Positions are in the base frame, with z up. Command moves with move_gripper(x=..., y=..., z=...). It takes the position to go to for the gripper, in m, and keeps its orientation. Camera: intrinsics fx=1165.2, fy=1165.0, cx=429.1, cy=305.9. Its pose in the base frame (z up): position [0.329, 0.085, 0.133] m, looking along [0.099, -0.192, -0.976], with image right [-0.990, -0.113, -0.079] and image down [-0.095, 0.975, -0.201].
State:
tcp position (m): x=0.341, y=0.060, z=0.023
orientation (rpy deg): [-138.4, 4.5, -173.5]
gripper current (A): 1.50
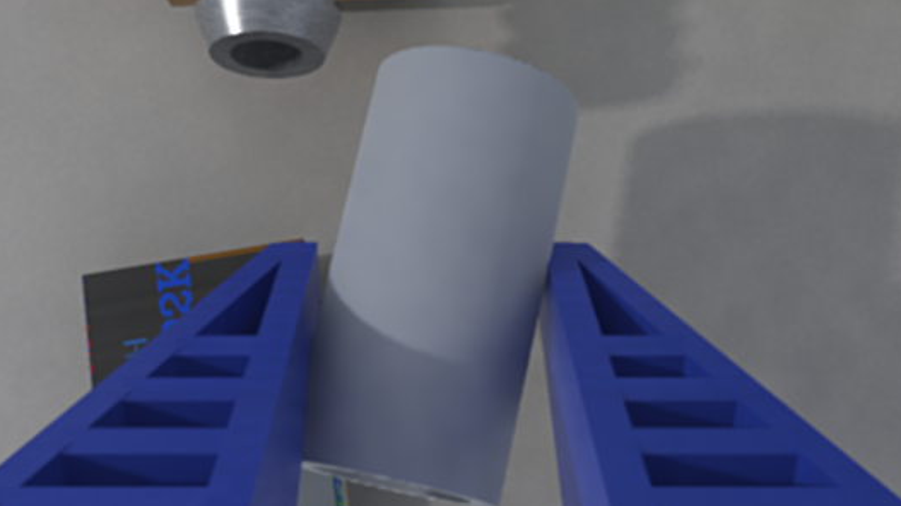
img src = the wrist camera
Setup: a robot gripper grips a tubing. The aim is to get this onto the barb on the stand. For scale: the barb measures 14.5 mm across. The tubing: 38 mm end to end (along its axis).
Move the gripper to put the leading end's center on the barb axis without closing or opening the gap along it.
move_gripper(x=0.361, y=0.062, z=0.024)
